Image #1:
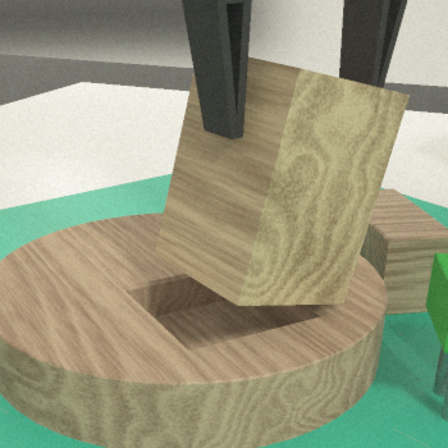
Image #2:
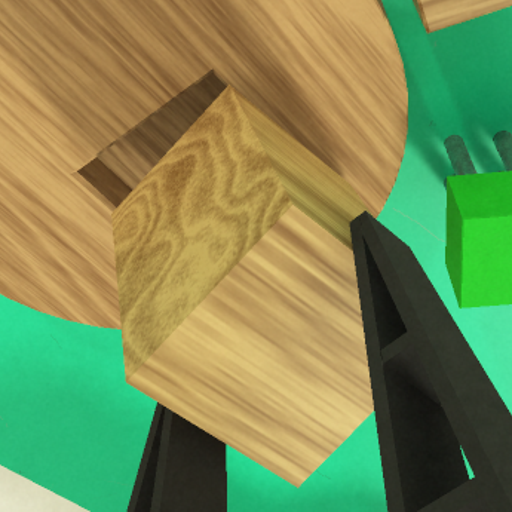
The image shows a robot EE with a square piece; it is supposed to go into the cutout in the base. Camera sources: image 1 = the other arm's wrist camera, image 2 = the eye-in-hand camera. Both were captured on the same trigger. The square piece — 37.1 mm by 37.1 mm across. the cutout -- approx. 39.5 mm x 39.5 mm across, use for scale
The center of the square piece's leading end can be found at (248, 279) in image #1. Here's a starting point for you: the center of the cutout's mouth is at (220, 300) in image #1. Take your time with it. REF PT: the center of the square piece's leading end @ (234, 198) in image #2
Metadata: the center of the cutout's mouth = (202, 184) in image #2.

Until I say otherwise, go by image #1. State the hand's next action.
Tilt the square piece's tail end 12 deg left and 8 deg towards the camera, pivoting on its leading end. Twist it 7 deg clockwise, as seen from its tail end. Move the square piece 0.0072 m left. Then push it straight in.
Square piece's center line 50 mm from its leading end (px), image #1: (298, 87)
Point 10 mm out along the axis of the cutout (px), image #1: (221, 266)
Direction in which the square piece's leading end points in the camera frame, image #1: [-0.21, 0.91, 0.36]
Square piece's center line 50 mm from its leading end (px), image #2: (289, 339)
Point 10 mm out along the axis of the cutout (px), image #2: (200, 212)
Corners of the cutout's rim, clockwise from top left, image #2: (76, 174), (212, 74), (326, 193), (193, 279)
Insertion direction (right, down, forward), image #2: [-0.01, -0.47, 0.88]
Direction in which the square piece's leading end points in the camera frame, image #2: [-0.20, -0.31, 0.93]
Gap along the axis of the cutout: 0.0067 m
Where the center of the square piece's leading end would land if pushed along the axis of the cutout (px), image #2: (234, 180)
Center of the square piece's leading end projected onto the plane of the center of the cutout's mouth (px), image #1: (247, 301)
